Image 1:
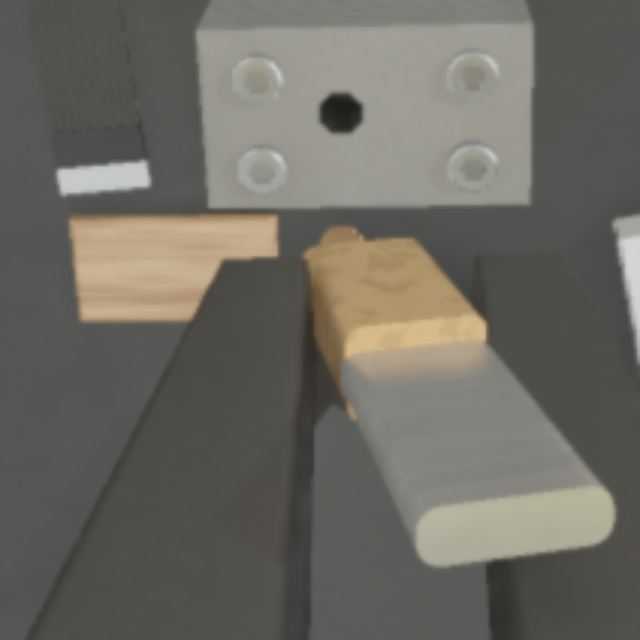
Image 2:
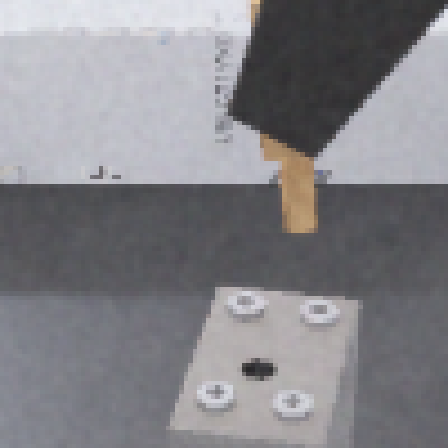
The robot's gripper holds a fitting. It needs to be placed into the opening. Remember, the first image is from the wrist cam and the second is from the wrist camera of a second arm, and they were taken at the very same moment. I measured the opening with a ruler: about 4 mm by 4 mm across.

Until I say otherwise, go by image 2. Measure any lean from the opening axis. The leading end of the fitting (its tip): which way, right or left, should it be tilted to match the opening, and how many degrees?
Left, 7°
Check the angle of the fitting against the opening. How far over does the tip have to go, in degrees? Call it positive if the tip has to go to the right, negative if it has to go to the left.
-7°
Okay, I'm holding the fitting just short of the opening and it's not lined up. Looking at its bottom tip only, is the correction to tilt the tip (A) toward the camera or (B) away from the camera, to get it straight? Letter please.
B
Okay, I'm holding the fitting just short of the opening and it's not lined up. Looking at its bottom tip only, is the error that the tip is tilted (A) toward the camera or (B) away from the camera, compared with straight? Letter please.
A
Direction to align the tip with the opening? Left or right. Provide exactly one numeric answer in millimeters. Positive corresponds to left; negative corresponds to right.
4.2
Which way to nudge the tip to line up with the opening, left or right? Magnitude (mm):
Left, 4.2 mm
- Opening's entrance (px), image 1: (340, 113)
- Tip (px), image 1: (340, 246)
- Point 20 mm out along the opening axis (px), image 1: (331, 203)
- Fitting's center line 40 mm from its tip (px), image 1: (485, 476)
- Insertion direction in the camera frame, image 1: [0.05, -0.33, 0.94]
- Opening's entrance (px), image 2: (258, 369)
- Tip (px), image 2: (301, 228)
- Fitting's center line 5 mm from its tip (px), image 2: (297, 184)
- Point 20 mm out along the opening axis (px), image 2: (263, 221)
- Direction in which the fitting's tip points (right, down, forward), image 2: [0.11, 0.88, 0.45]
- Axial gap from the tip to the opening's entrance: 19.2 mm
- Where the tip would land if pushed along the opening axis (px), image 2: (294, 370)
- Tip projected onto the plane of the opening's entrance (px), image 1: (348, 155)
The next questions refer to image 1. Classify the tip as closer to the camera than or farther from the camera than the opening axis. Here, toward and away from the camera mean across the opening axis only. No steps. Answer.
Farther
